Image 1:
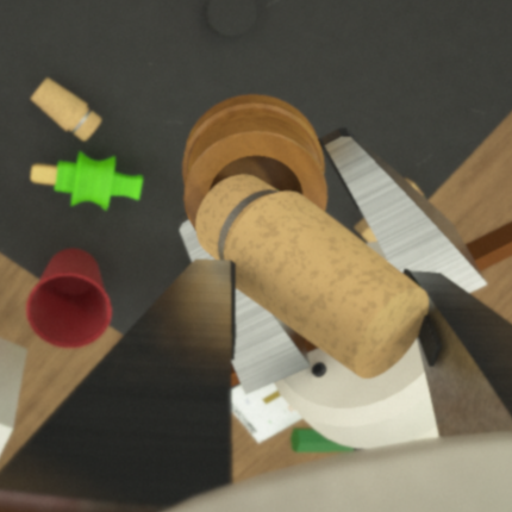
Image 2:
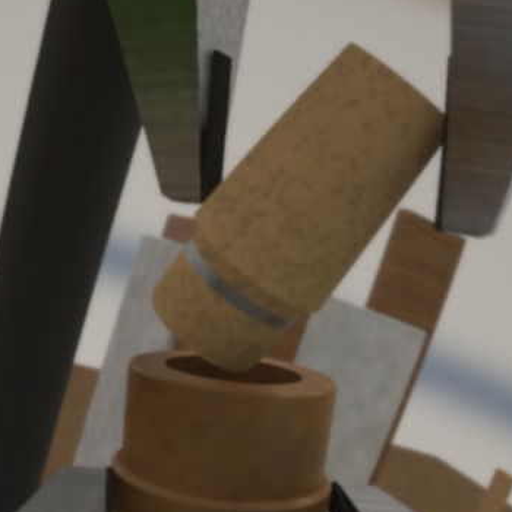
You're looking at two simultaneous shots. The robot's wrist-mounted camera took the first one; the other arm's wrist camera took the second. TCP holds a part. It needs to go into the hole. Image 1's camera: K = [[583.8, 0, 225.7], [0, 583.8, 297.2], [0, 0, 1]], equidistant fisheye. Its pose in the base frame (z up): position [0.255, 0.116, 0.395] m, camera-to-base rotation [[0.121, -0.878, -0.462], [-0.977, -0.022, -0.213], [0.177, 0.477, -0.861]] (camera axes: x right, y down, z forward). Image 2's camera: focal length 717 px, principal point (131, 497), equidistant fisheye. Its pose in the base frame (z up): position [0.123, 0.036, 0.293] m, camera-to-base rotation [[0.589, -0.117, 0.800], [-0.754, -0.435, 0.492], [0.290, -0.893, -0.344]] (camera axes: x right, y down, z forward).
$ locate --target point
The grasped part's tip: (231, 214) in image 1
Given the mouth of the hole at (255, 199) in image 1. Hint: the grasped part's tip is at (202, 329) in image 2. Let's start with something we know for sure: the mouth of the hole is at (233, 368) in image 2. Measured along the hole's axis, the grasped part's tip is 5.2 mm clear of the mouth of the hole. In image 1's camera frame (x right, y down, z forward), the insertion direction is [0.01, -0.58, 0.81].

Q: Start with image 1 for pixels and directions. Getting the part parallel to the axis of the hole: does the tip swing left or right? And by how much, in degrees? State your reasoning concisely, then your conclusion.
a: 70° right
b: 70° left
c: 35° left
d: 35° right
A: Tip at (231, 214)
30 mm back along its center line: (328, 285)
If it were straight, that would be at (231, 298)
The difference has a component of 99.5 px right
At about 5.86 px/mm, that's 99.5 / 5.86 = 17.0 mm
Its rear end leans asin(17.0 / 30) = 35° that way, so its tip points left
Answer: d
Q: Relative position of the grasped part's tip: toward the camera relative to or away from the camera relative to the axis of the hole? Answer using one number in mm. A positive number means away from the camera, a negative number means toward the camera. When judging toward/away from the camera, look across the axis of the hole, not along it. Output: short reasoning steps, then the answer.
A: Image 1: tip at (231, 214), hole at (255, 199)
Image 2: tip at (202, 329), hole at (233, 368)
Let g be the gap along the axis, d the offset away from image 1's camera, and s the offset to the right in image 1
s ≈ -5.2 mm
In image 1 it looks 2.8 mm out along the axis: 0.44 g + 0.9 d + 0.04 s = 2.8
In image 2 it looks 5.3 mm out along the axis: 0.98 g - 0.16 d - 0.06 s = 5.3
Solving: g = 5.2 mm, d = 0.8 mm
Answer: +0.8
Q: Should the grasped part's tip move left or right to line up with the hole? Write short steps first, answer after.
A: Tip at (231, 214), hole at (255, 199)
Gap along the axis ≈ 5.2 mm
Pushed straight in, it lands at (232, 203)
Its miss has a component of 24.1 px left
Scale that way ≈ 4.63 px/mm
Offset = 24.1 / 4.63 = 5.2 mm
Answer: right
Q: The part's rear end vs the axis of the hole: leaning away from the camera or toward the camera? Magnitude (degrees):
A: away, 4°
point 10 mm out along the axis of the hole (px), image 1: (257, 221)
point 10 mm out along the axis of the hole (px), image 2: (240, 302)
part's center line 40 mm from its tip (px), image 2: (376, 116)
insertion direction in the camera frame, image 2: [-0.07, 0.93, 0.36]
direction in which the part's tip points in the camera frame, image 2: [-0.53, 0.62, 0.58]
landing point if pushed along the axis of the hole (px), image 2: (199, 363)
